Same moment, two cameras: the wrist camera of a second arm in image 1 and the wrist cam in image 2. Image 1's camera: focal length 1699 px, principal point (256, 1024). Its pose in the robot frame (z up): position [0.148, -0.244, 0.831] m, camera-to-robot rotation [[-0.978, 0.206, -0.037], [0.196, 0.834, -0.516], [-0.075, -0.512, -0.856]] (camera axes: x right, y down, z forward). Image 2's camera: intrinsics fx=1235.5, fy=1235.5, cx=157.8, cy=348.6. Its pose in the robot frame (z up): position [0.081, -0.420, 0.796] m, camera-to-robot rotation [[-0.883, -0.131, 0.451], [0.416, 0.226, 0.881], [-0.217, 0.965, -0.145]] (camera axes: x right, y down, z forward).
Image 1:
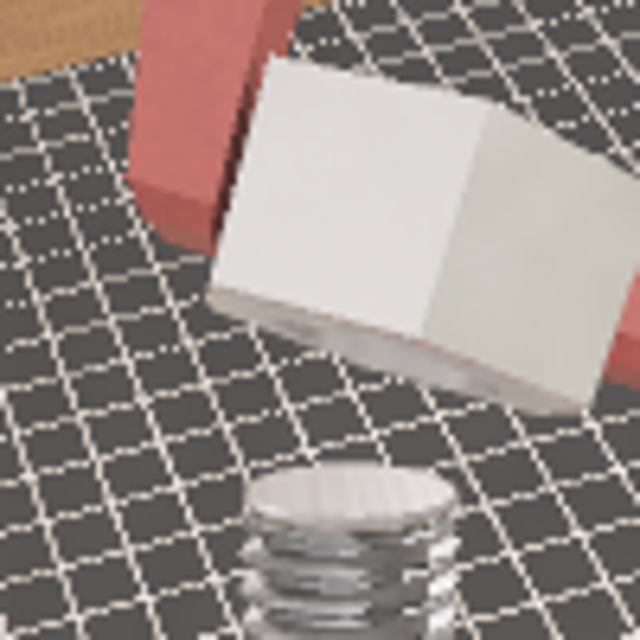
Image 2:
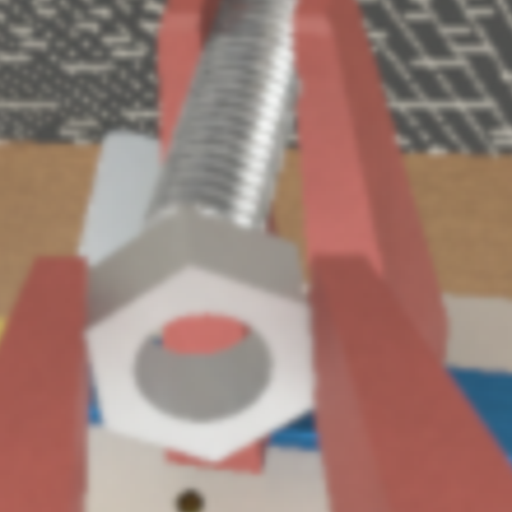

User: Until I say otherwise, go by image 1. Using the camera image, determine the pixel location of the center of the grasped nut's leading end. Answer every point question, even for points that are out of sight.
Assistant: (387, 357)

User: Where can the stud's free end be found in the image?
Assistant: (350, 489)

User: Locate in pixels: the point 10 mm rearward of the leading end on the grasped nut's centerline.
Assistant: (450, 149)

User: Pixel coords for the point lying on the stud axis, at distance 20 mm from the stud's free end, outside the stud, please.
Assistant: (362, 55)

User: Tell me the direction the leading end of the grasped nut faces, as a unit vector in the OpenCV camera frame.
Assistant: [-0.28, 0.91, 0.30]

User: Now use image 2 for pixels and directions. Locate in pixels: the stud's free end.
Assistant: (196, 250)

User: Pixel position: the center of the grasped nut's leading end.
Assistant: (198, 303)

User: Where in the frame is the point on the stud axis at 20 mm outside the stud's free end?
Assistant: (146, 414)

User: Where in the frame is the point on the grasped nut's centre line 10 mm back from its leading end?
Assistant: (203, 368)

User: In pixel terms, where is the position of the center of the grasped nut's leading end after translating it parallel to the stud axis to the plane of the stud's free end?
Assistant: (212, 252)

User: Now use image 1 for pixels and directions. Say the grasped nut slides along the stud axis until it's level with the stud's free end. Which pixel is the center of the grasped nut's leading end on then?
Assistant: (382, 489)

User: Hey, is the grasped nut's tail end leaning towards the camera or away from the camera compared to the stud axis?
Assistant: away

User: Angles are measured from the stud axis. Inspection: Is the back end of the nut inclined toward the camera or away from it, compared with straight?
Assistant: The back end is inclined 14.8° away from the camera.

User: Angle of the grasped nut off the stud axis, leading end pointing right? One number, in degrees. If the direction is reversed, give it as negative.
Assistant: -15.8

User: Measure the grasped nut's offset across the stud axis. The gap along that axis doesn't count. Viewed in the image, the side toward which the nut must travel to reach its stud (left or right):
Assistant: Left

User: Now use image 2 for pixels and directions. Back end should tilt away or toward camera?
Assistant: away

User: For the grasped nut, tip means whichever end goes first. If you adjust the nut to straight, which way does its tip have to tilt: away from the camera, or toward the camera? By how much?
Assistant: Toward the camera, 18.1 degrees

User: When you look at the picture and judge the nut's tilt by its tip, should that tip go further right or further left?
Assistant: The tip should go further right.

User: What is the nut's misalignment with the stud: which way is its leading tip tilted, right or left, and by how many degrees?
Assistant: Left, 11.8 degrees
